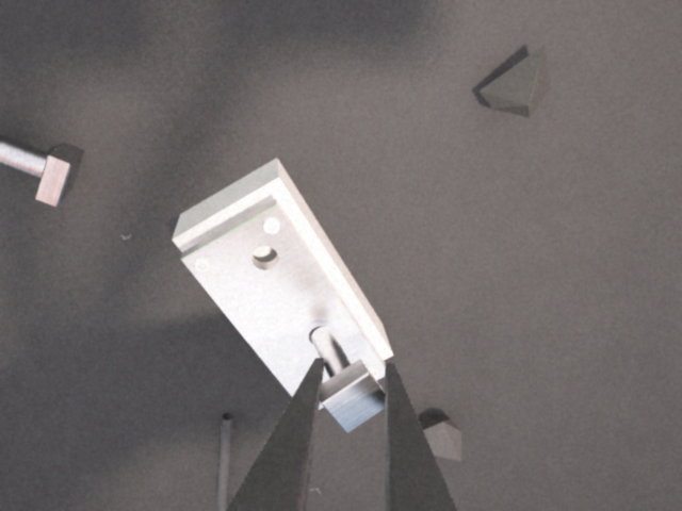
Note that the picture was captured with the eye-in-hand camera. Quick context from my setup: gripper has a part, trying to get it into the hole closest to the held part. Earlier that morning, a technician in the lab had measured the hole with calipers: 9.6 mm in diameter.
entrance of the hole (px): (320, 336)
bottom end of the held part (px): (322, 336)
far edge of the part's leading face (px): (324, 345)
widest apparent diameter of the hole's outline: 25 px
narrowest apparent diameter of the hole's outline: 20 px
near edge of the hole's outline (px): (319, 326)
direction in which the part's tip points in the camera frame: [-0.31, -0.46, 0.83]
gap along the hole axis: 7.6 mm
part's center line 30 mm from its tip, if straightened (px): (331, 390)
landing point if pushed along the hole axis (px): (320, 325)

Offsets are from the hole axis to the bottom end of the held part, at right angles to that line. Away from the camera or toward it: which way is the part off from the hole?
toward

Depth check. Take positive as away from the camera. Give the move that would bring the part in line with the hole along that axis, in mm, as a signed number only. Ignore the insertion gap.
+5.2

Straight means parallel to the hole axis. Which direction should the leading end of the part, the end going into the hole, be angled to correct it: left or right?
right

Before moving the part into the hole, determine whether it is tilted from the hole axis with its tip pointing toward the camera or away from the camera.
toward

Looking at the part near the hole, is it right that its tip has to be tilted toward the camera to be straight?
No
